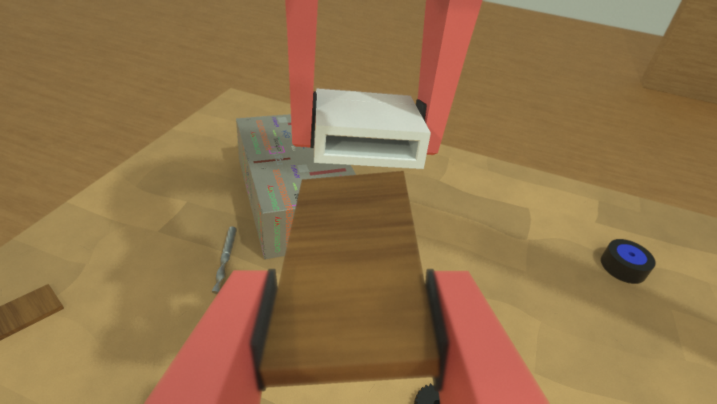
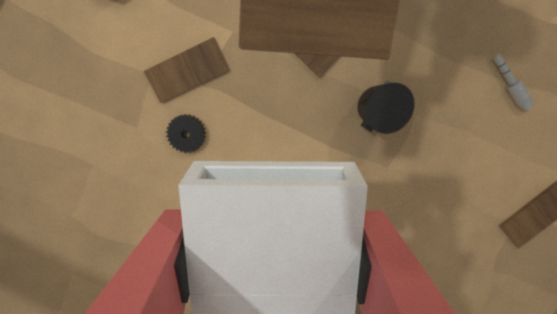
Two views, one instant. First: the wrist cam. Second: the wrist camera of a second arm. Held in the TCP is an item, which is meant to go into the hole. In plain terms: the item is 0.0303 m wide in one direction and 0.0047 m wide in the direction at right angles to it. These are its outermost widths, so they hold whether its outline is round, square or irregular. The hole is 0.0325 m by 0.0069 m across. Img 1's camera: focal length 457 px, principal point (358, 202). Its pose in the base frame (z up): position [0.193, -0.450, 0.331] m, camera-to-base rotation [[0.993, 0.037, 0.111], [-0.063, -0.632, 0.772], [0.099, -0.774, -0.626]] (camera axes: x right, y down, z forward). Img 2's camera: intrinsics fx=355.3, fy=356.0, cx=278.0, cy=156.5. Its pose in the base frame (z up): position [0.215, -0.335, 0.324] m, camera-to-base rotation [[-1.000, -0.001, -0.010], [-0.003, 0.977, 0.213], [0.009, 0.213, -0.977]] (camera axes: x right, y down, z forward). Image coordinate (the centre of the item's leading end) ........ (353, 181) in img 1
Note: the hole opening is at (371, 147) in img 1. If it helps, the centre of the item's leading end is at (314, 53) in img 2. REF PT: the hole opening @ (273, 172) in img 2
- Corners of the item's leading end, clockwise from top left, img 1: (301, 179), (403, 170), (404, 184), (304, 192)
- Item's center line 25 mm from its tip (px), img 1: (352, 229)
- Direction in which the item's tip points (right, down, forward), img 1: [0.00, -0.52, 0.86]
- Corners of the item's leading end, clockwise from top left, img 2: (238, 47), (378, 57), (388, 59), (240, 49)
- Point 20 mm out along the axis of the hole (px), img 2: (273, 83)
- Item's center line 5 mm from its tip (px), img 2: (317, 27)
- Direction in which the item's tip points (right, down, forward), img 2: [-0.08, 0.94, 0.34]
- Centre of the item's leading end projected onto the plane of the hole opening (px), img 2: (310, 173)
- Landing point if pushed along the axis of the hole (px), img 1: (348, 145)
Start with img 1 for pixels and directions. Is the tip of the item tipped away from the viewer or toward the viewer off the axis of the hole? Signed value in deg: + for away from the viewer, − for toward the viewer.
+1
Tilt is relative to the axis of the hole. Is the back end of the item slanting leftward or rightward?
It slants leftward.
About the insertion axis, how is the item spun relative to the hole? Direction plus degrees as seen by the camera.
CCW 11°
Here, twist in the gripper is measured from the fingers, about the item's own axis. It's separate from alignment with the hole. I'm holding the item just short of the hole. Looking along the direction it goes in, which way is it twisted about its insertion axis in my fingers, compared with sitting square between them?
Counterclockwise
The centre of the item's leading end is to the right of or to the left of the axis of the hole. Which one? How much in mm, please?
7.9 mm left
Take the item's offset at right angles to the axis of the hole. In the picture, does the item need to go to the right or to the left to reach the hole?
It needs to go to the right.
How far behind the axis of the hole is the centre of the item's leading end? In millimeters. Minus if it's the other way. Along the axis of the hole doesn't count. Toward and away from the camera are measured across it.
-2.6
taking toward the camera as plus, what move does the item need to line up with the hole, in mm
-2.6 mm
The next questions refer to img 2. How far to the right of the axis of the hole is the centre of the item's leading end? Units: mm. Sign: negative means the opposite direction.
+8.3
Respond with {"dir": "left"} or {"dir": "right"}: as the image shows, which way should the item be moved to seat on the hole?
{"dir": "left"}
